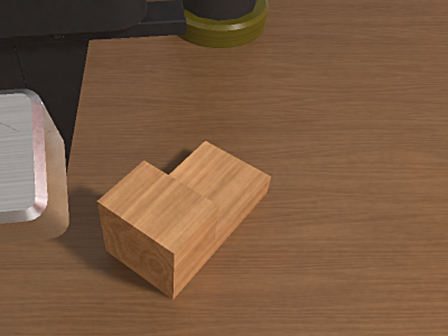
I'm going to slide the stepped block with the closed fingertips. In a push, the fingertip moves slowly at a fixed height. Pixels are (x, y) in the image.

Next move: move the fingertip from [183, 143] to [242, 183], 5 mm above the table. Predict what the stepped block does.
It slides, and turns clockwise by about 30° (seen from above).

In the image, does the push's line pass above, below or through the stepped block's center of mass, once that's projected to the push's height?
Above it

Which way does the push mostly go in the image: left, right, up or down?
right
